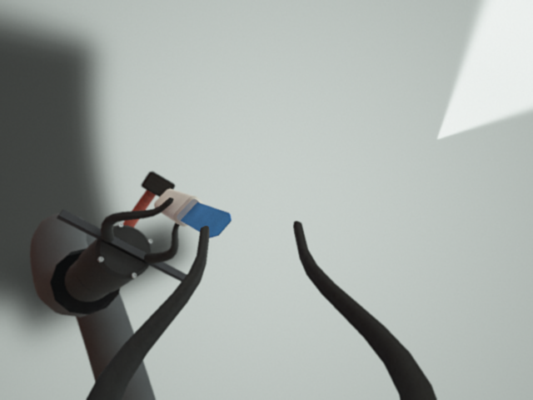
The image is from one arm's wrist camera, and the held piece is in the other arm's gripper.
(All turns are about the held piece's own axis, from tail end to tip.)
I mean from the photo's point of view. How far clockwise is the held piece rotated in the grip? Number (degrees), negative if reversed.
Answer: +9.9
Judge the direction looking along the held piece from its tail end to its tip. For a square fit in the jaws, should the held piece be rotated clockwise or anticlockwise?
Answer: clockwise
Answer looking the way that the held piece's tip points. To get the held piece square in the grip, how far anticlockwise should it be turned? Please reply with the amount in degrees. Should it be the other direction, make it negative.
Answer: -9.9
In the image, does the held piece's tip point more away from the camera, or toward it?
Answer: toward
